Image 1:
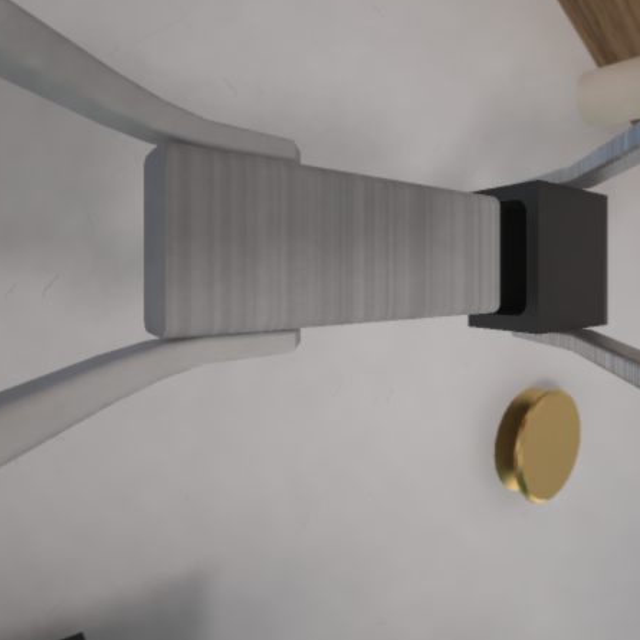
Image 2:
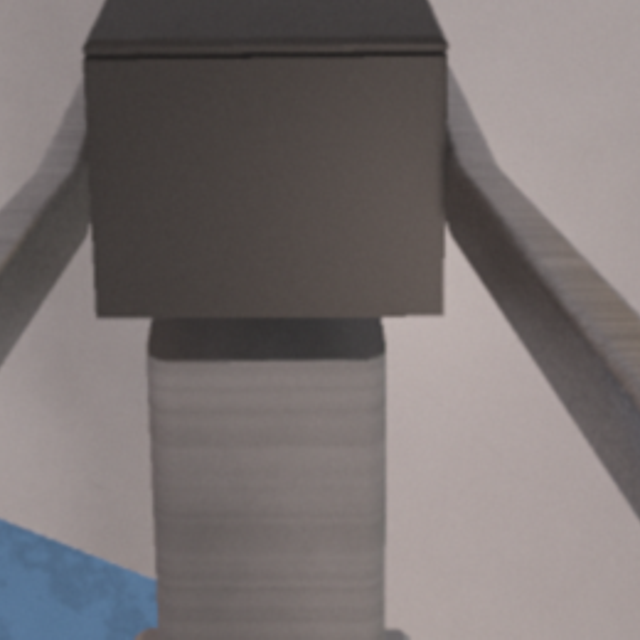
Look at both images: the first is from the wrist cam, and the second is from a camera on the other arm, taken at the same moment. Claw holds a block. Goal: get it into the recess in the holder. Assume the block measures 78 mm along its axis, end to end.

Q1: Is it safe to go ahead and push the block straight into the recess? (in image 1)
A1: Yes. It's lined up and straight, so guide it straight in.
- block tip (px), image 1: (477, 255)
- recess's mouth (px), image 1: (500, 258)
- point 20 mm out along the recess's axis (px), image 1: (451, 256)
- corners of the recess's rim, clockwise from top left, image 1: (477, 205), (526, 198), (526, 316), (477, 313)
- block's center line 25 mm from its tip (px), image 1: (406, 252)
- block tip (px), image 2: (266, 320)
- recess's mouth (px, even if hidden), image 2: (269, 256)
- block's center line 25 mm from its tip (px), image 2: (269, 470)
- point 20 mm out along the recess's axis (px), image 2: (271, 380)
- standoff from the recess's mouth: 10.1 mm
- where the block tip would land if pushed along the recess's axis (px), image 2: (265, 256)
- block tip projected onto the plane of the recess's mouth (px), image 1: (500, 256)
